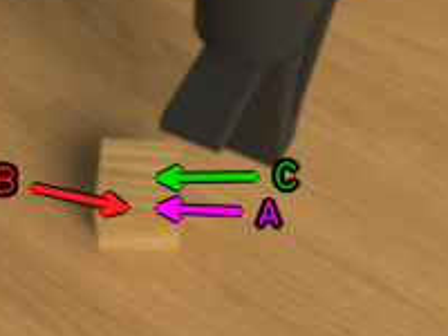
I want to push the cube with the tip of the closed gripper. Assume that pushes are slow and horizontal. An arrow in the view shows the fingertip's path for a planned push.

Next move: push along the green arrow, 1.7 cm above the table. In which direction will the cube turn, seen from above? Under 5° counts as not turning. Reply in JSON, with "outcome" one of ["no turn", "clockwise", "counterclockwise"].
{"outcome": "counterclockwise"}

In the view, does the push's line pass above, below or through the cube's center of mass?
Above it

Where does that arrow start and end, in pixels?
From (254, 176) to (160, 177)
